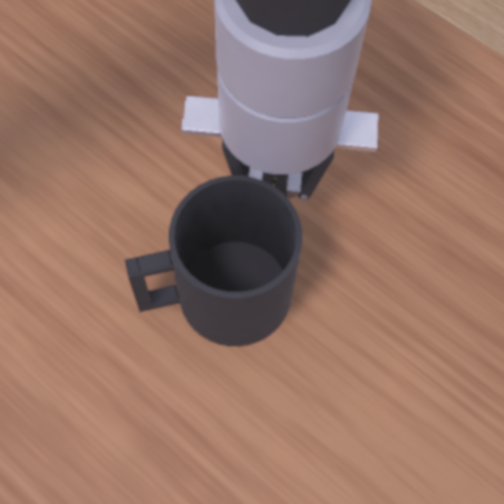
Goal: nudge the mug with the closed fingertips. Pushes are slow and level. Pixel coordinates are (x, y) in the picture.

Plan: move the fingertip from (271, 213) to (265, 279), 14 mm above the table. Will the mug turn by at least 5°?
Yes
